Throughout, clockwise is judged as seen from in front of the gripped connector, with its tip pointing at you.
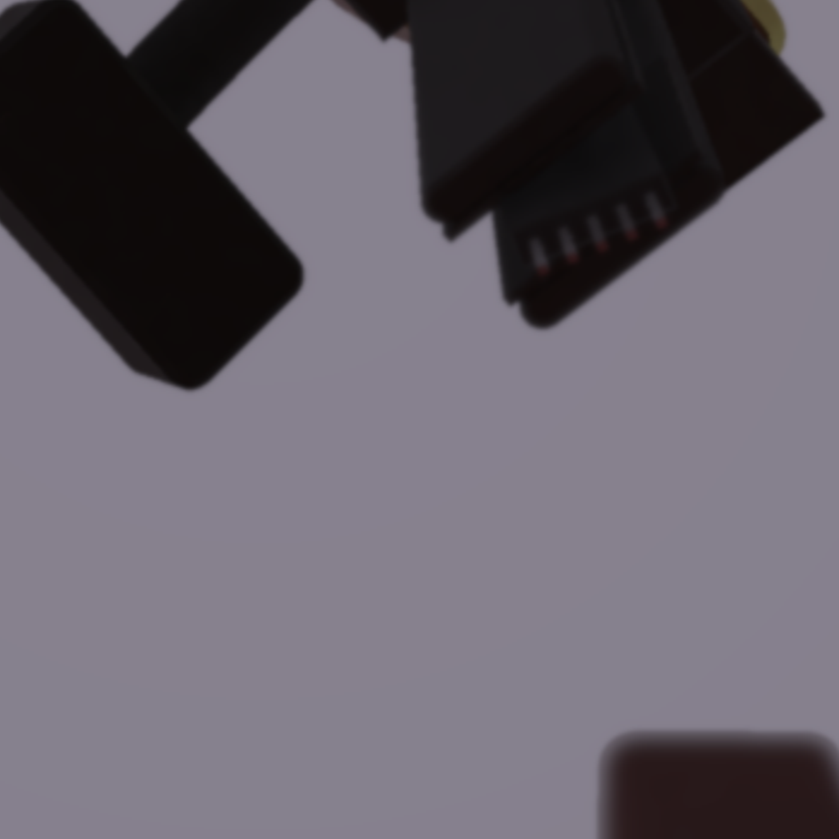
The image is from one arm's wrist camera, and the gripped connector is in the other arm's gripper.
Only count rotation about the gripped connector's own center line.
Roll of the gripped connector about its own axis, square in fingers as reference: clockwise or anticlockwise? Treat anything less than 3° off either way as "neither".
clockwise

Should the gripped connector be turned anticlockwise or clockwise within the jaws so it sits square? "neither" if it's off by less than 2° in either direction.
anticlockwise
